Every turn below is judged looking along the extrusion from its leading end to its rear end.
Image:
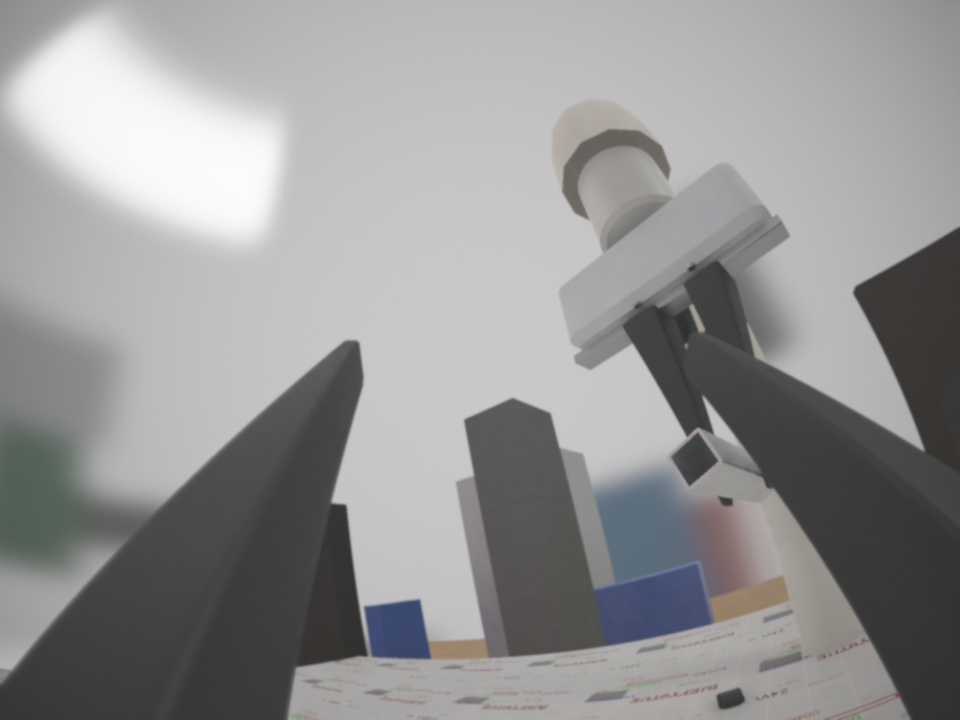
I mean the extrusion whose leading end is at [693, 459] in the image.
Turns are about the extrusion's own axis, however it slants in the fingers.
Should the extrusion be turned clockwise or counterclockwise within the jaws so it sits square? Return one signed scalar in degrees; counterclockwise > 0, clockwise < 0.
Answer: -18
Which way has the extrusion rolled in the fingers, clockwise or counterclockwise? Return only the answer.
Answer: Counterclockwise
